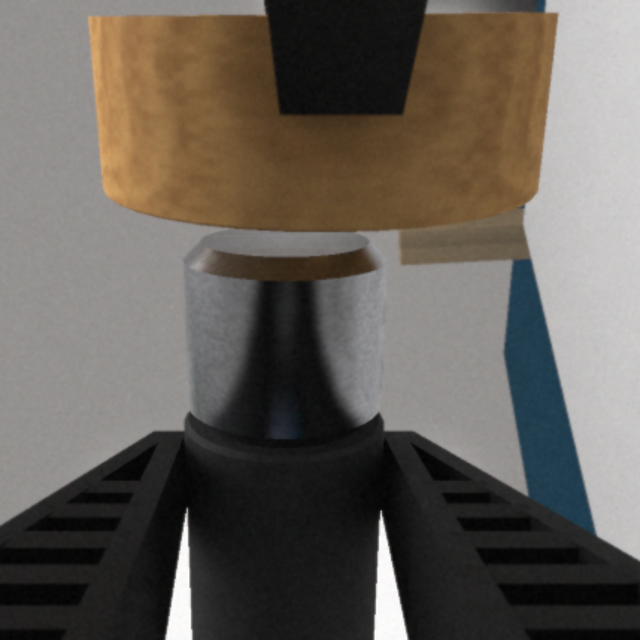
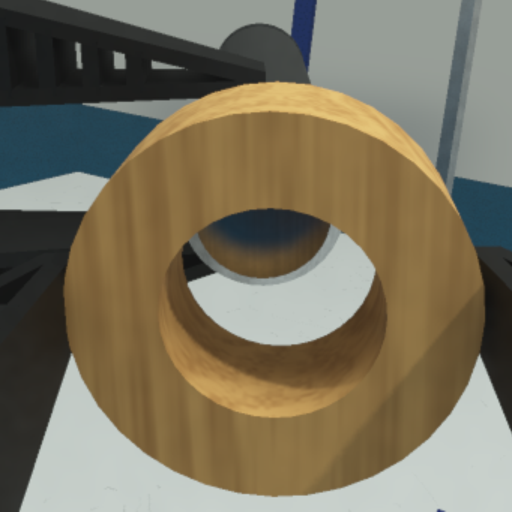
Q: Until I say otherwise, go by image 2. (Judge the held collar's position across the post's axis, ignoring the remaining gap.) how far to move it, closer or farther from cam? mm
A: closer, 3.7 mm
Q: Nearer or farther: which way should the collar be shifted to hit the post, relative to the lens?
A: Nearer
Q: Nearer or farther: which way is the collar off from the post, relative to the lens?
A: Farther
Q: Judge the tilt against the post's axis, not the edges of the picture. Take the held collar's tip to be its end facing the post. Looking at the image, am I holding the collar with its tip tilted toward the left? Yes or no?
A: No
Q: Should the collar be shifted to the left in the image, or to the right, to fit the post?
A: It should be shifted to the left.
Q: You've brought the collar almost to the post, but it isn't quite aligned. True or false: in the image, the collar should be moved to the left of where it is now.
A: True
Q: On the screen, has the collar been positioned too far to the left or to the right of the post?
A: It has been positioned too far to the right.
